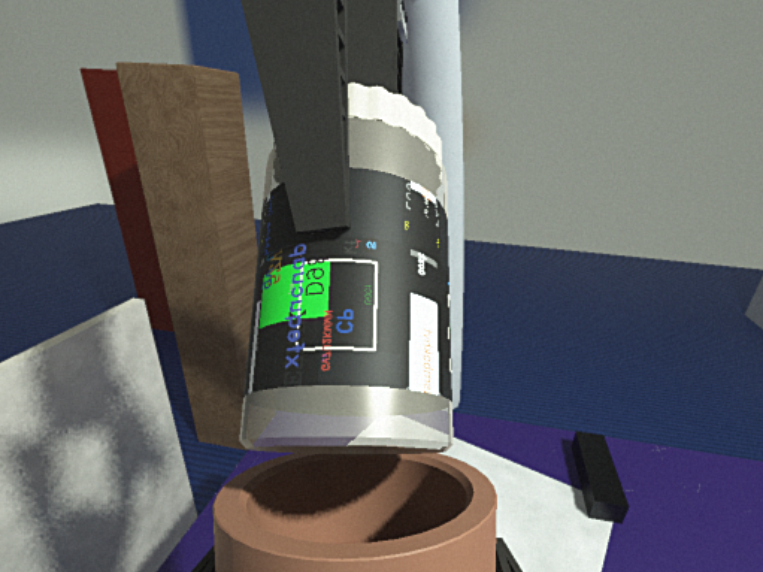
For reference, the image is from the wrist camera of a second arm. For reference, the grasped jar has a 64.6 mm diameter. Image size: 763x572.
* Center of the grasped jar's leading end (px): (348,450)
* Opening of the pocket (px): (359,484)
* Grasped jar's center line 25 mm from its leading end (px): (351,372)
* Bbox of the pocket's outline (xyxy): [246, 451, 466, 538]
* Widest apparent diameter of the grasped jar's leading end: 200 px
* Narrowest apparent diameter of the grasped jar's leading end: 9 px
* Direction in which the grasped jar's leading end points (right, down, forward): [-0.01, 0.97, -0.25]
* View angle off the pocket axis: 68.3°
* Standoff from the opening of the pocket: 1.05 cm
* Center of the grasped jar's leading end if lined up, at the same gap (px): (358,451)
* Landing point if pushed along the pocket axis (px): (349,483)

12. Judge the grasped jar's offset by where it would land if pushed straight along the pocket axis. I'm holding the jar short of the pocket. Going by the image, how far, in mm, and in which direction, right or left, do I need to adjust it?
3.1 mm, right

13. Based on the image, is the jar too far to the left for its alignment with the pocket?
Yes

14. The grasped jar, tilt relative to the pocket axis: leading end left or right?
Left

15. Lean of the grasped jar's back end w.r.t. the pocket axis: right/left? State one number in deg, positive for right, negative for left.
+2.5

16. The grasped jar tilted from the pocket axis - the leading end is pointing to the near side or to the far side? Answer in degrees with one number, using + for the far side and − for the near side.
-19.9

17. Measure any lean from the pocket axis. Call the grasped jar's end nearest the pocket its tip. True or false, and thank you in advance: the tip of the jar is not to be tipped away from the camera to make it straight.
False
